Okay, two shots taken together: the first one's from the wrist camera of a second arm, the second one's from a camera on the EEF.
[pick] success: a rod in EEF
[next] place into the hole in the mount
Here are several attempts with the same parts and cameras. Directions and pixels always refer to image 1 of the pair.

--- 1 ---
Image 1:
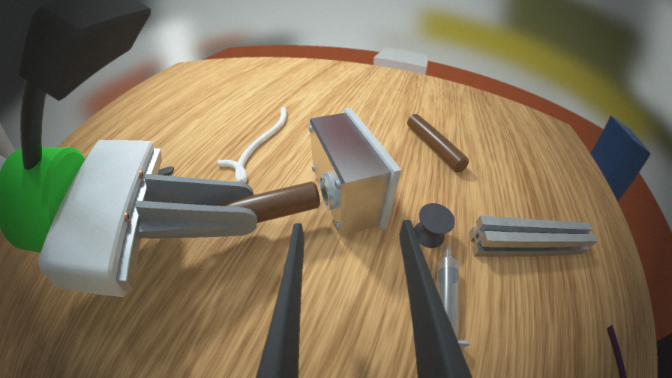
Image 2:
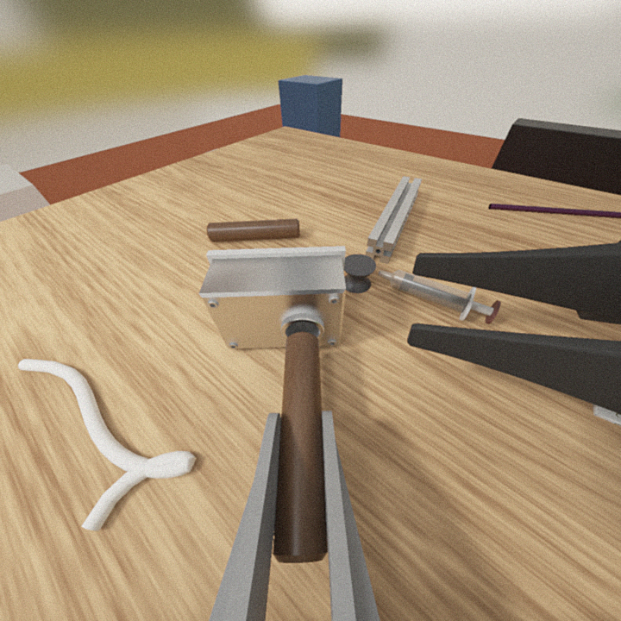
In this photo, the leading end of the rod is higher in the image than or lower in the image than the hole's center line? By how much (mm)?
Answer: 0 mm
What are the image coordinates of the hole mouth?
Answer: (324, 192)

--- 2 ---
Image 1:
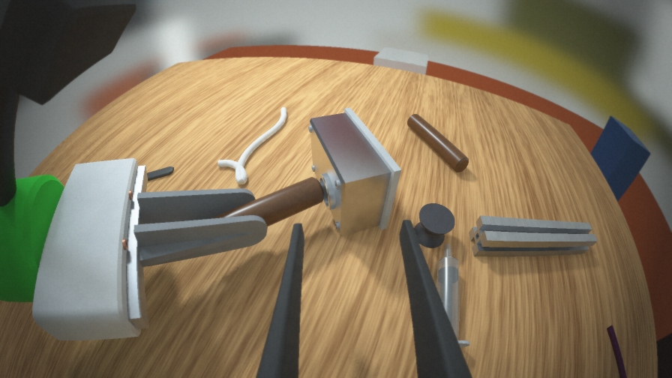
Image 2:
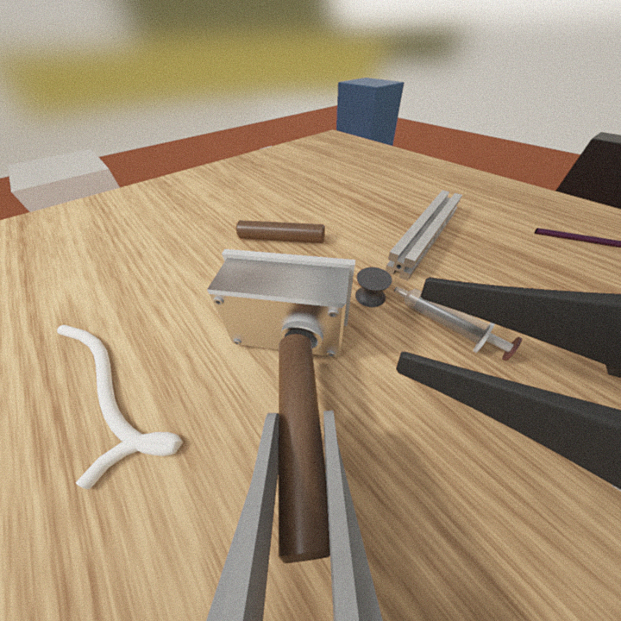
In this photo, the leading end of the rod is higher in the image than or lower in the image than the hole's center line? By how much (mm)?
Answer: Higher, 3 mm
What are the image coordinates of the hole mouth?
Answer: (324, 192)

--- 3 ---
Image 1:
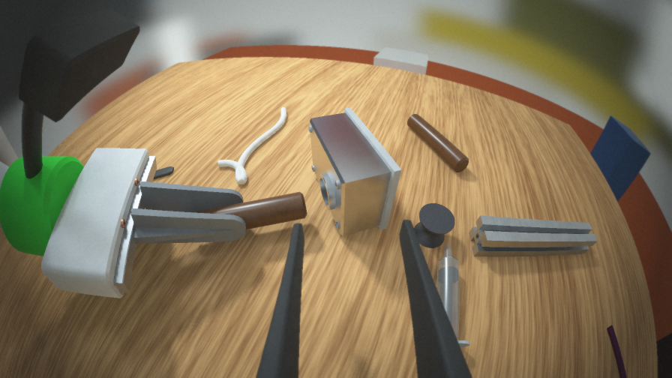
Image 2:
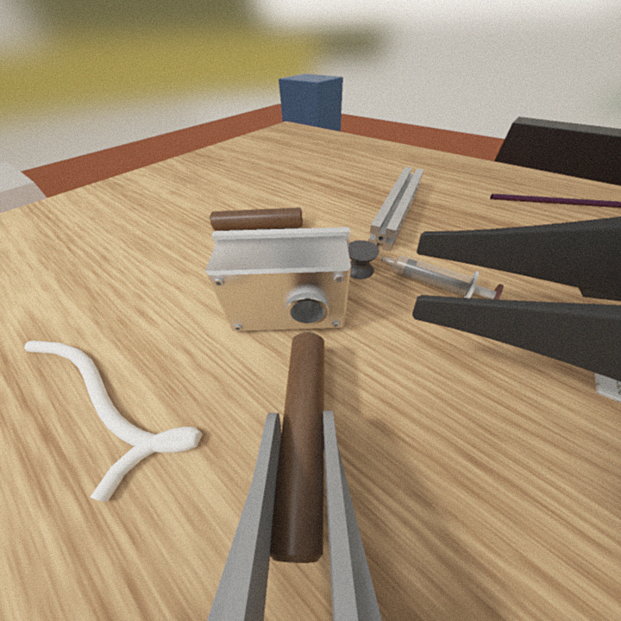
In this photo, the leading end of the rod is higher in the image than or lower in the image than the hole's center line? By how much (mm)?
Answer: Lower, 5 mm
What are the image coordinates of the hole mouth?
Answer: (324, 192)
